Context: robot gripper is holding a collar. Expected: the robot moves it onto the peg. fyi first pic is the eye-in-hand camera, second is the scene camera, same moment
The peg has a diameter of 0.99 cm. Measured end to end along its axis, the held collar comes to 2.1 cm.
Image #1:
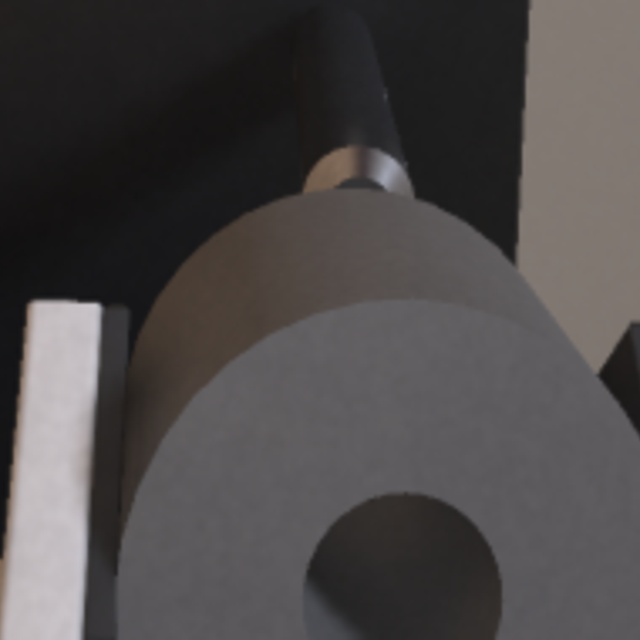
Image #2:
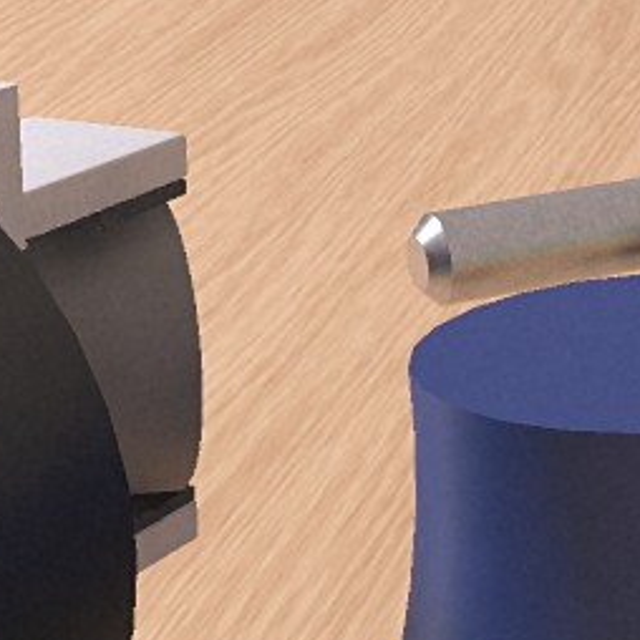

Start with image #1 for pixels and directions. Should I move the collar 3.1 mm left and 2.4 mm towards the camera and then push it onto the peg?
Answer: No. That move goes the wrong way. Tilt the collar's rear end 5.4 degrees left and 3.9 degrees away from the camera, pivoting on its leading end. Move the collar 3.1 mm right and 2.4 mm towards the camera. Then guide it straight on.
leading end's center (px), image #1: [347, 420]
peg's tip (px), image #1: [359, 211]
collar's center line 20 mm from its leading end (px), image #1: [400, 592]
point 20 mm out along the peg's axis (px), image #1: [377, 318]
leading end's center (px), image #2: [167, 340]
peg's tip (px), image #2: [417, 262]
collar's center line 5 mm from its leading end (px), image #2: [118, 344]
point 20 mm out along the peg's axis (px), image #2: [237, 294]
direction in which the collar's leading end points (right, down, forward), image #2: [0.93, -0.12, 0.35]
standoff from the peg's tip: 28.8 mm
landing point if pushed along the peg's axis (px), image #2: [429, 293]
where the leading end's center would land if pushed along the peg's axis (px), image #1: [328, 242]
